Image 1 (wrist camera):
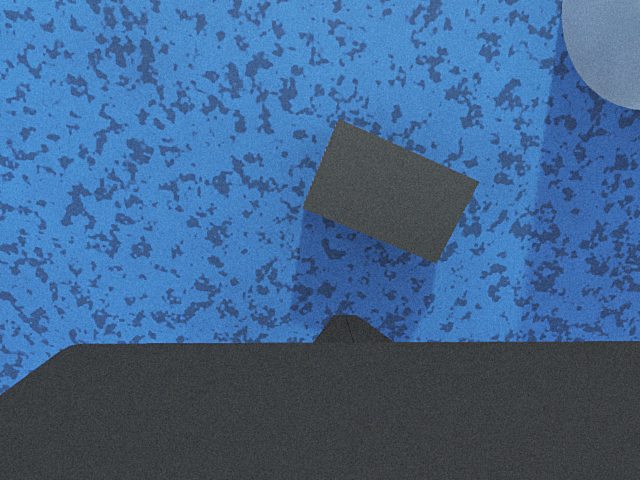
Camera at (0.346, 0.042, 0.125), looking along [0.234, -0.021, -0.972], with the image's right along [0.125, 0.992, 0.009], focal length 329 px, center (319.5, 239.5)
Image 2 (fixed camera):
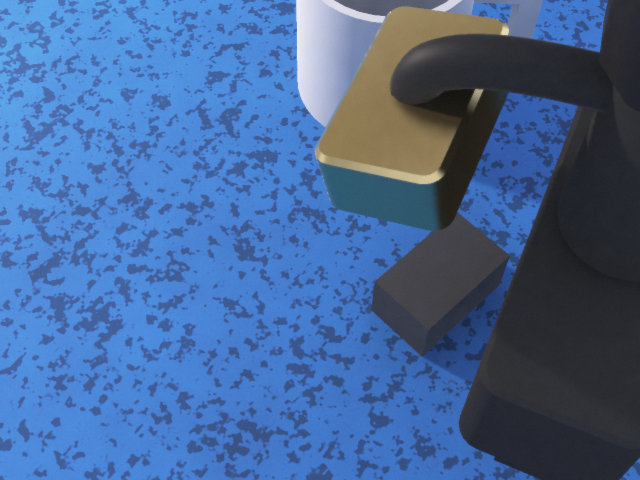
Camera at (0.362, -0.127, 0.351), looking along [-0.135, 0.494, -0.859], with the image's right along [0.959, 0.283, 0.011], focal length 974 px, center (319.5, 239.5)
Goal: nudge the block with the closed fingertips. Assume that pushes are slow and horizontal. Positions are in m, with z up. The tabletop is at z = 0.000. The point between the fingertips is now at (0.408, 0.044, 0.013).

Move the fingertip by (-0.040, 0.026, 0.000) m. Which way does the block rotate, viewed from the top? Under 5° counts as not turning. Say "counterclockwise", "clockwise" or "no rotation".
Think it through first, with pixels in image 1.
The push goes from (344, 328) to (407, 214).
In image 1, it goes mostly up.
The center of mass is at (382, 191).
The push's line passes right of the center of mass.
Pushing up, right of the center of mass, turns it counterclockwise.
Answer: counterclockwise
